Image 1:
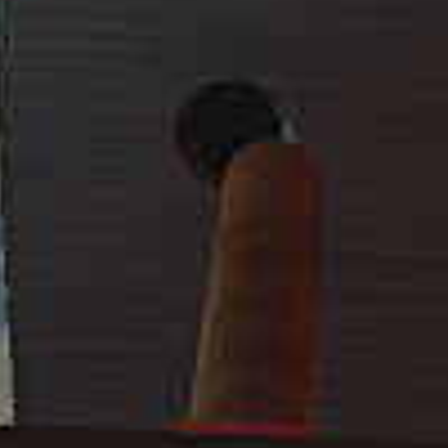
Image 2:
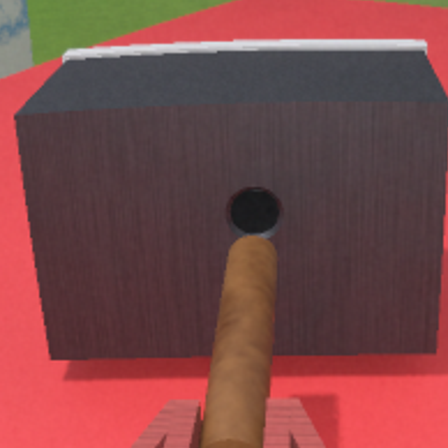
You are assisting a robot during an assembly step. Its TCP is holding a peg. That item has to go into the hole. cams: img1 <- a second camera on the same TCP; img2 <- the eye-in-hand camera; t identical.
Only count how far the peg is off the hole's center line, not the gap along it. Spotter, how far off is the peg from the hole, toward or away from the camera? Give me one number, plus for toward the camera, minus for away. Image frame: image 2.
-5 mm
